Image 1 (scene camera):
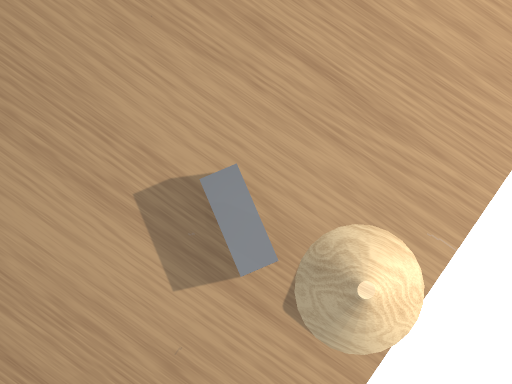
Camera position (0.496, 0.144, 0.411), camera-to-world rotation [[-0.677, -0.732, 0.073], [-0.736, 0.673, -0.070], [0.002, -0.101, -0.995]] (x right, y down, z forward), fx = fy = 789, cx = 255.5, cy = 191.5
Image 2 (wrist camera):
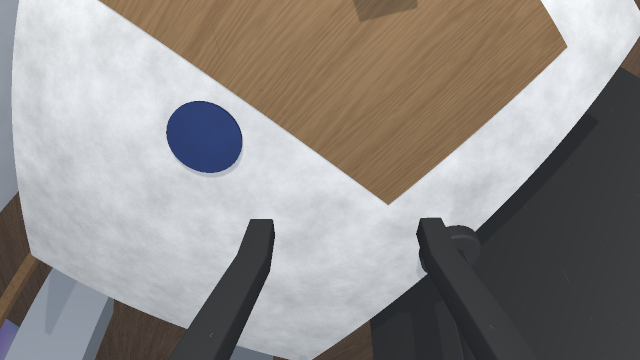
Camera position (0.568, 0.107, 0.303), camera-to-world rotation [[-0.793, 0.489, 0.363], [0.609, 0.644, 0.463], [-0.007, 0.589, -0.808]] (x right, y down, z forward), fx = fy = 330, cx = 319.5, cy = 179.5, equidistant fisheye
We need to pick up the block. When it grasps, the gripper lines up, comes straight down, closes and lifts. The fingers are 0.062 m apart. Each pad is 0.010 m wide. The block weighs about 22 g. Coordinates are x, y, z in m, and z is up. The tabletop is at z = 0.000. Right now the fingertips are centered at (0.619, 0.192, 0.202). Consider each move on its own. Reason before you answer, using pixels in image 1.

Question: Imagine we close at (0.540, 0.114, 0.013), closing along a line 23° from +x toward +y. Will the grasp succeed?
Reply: Open fingertips: (184, 143) and (296, 192)
Their height above the table: 0.013 m
Way in: clear.
The fingers overlap it by 0.010 m from their tips.
They only catch its edge, so the first finger pushes it aside.
Answer: No.

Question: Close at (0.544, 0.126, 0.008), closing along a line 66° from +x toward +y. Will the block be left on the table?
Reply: Open fingertips: (160, 198) and (274, 159)
Their height above the table: 0.008 m
Way in: clear.
The fingers overlap it by 0.015 m from their tips.
Width at the pads: 0.020 m
Once gripped, the pads press on it head-on.
Weight: about 22 g
Center of mass: (239, 221), 0.024 m horizontally from the middle of where it's gripped
The pads can hold that.
Answer: No

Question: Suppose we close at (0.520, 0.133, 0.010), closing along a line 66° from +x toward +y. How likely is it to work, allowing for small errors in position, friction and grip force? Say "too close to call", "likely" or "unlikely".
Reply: Open fingertips: (181, 241) and (297, 202)
Their height above the table: 0.010 m
Way in: clear.
The fingers overlap it by 0.013 m from their tips.
Width at the pads: 0.020 m
Once gripped, the pads press on it about 5° from head-on.
Weight: about 22 g
Center of mass: (239, 221), 0.001 m horizontally from the middle of where it's gripped
The pads can hold that.
Answer: likely
